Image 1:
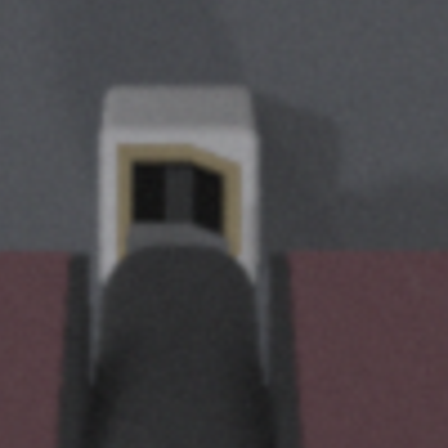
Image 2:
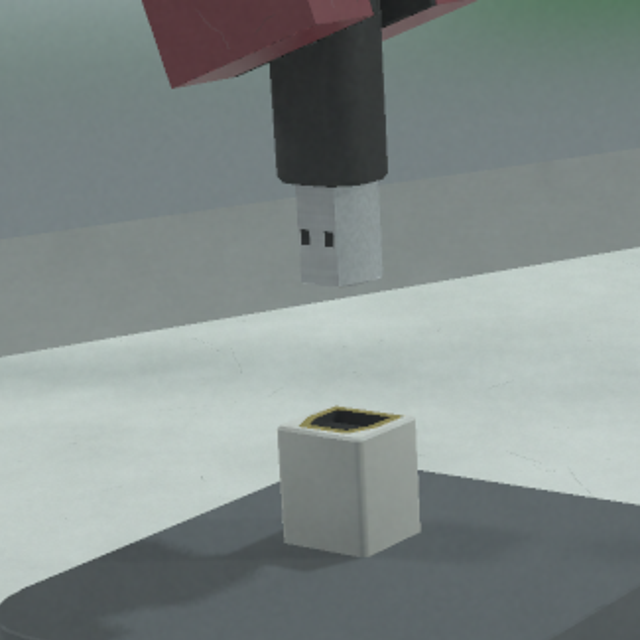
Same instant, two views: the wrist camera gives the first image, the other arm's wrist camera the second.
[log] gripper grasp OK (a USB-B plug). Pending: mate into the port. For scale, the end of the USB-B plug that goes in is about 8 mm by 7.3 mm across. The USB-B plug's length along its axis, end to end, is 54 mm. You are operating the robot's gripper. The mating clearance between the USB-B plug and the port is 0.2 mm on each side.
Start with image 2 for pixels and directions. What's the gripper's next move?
It's lined up and straight, so push it straight in.
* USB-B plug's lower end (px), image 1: (178, 277)
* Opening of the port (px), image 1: (178, 209)
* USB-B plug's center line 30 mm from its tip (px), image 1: (179, 436)
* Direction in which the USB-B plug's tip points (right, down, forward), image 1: [0.00, -0.19, 0.98]
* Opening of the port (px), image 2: (346, 420)
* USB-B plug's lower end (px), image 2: (338, 280)
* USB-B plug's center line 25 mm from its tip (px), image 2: (326, 65)
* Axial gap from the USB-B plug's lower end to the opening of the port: 17.3 mm
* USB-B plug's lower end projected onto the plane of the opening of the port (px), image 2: (346, 420)
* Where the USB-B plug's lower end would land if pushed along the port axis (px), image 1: (178, 210)
